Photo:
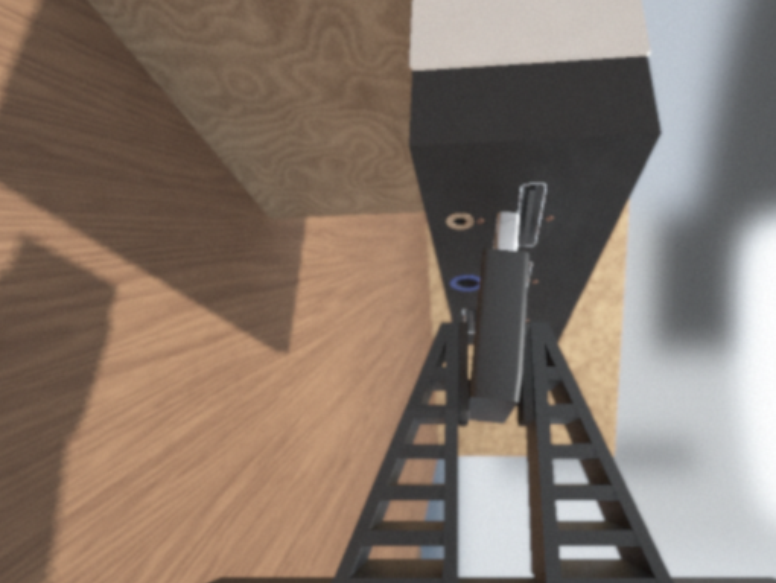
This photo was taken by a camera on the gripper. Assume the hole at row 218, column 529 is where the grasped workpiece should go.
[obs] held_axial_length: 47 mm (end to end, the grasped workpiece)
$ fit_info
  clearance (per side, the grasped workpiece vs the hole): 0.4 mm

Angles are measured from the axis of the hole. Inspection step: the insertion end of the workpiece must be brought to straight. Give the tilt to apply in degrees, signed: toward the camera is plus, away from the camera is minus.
2°
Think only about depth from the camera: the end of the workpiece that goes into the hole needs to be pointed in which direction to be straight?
Toward the camera
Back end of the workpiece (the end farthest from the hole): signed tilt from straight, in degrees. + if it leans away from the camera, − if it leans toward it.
-2°
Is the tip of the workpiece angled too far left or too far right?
Too far right
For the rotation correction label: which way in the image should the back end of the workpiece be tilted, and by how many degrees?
Right, 6°
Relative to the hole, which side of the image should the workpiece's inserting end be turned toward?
Left
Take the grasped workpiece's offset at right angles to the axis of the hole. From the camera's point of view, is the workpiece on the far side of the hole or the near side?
The near side
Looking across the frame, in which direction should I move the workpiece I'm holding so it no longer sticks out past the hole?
To the right.
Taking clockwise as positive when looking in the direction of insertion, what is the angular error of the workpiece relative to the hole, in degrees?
4°
